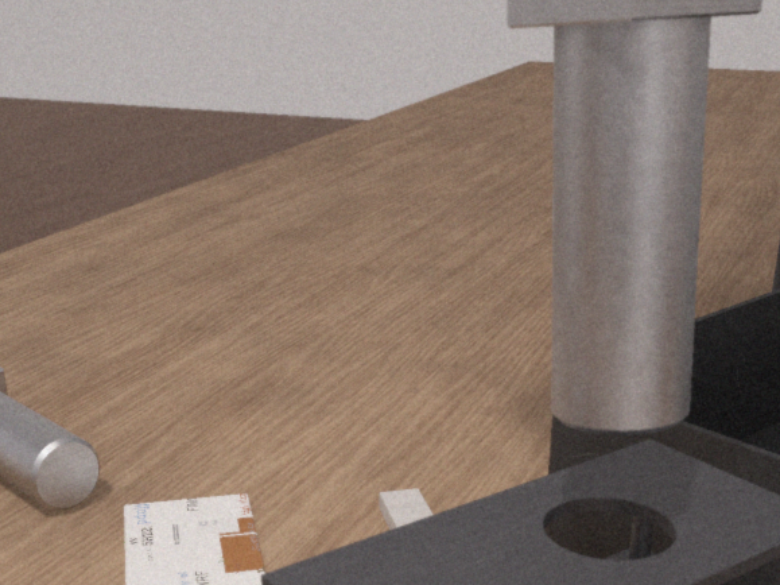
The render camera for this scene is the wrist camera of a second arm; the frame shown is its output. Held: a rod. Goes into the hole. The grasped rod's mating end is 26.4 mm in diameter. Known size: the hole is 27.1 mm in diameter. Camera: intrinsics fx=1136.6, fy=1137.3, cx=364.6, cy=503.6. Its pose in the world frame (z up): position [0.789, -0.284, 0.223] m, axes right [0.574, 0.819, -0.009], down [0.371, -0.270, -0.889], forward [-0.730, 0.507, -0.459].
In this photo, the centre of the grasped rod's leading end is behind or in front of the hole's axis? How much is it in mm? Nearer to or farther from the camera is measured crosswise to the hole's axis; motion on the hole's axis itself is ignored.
0.2 mm in front
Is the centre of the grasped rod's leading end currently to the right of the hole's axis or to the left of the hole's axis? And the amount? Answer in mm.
0.2 mm left
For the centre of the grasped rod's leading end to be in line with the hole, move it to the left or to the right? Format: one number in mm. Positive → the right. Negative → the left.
0.2
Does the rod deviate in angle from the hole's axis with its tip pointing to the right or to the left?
Right
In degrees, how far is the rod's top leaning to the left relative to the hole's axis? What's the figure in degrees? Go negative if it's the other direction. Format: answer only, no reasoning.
4
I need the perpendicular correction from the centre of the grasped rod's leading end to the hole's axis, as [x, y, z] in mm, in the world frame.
[0.0, 0.3, 0.0]
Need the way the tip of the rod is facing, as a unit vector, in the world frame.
[0.10, -0.01, -0.99]
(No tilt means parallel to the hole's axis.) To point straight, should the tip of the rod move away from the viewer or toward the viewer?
away
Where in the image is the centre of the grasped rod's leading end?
(619, 415)
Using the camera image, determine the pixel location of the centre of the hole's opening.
(608, 527)
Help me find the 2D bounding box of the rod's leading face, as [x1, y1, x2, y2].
[558, 398, 680, 435]
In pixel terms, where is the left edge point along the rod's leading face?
(558, 414)
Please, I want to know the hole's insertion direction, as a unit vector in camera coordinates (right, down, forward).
[0.01, 0.89, 0.46]
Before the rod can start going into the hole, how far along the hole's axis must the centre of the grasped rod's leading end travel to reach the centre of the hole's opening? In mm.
24.9 mm
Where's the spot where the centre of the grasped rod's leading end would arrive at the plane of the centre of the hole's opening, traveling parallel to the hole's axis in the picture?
(607, 527)
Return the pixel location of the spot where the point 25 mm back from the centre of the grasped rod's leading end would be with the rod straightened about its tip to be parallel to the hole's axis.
(631, 291)
